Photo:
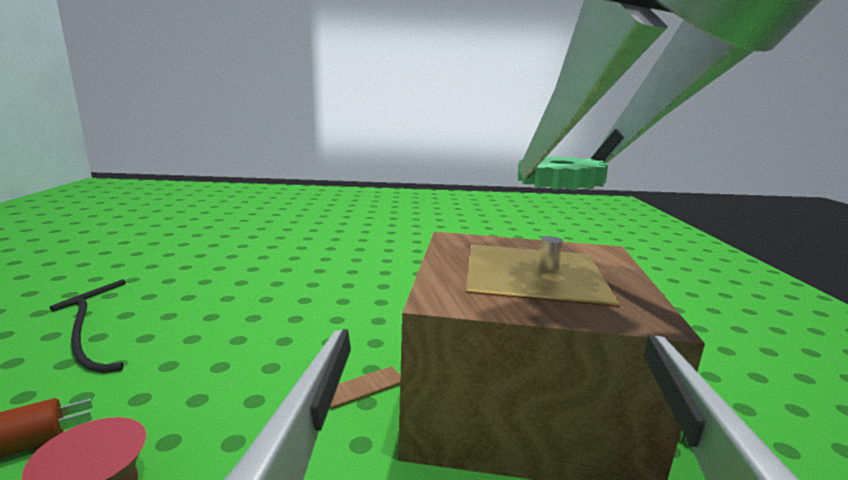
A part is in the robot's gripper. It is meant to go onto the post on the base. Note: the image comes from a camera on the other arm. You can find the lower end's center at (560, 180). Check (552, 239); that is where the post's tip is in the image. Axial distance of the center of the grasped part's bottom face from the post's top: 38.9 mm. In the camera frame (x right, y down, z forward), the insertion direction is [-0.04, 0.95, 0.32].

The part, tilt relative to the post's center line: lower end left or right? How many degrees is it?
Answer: right, 2.5°
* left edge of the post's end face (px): (541, 237)
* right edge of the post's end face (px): (563, 240)
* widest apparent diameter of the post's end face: 22 px
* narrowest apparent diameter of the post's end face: 6 px
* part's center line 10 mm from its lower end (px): (561, 165)
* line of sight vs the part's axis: 79.2°
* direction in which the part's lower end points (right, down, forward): [0.00, 0.95, 0.32]
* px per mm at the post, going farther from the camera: 0.5
